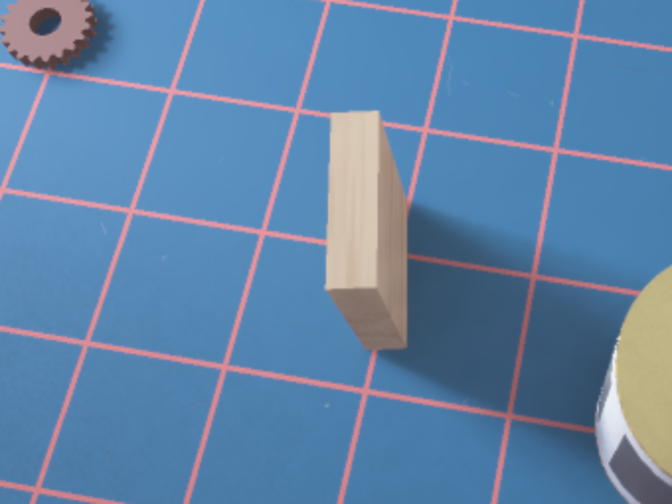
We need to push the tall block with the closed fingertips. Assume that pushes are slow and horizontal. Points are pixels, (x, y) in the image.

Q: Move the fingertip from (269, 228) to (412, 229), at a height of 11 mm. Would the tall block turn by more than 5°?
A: Yes.

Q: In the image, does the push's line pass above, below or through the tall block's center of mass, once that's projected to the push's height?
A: Above it

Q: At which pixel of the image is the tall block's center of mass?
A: (371, 239)

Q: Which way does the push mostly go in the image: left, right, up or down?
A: right
